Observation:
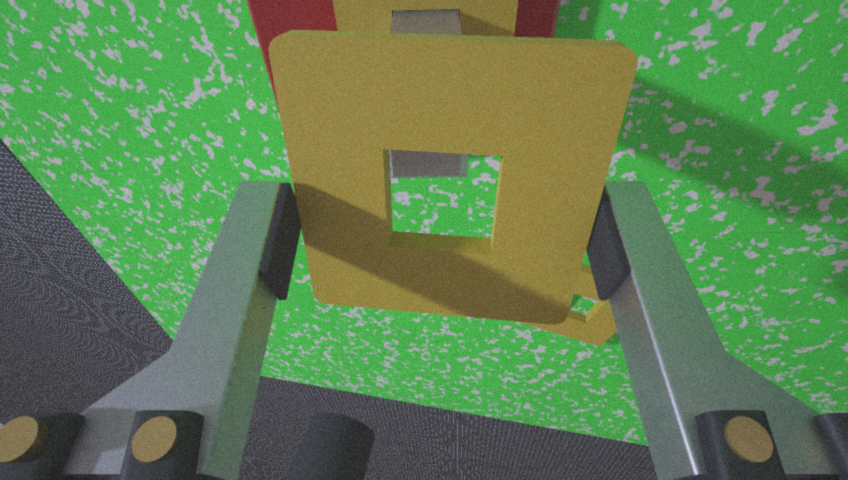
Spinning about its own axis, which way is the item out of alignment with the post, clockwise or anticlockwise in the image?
It's out clockwise.
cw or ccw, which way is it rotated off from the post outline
cw
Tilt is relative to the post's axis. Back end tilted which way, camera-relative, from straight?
Toward the camera.
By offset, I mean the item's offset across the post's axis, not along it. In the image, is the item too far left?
No
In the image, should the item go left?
Yes
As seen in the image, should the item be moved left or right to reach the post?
Left
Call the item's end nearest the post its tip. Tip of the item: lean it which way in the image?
Left
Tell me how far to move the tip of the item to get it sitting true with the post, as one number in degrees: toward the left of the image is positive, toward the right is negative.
6°
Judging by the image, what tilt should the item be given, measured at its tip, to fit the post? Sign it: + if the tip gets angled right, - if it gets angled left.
-6°
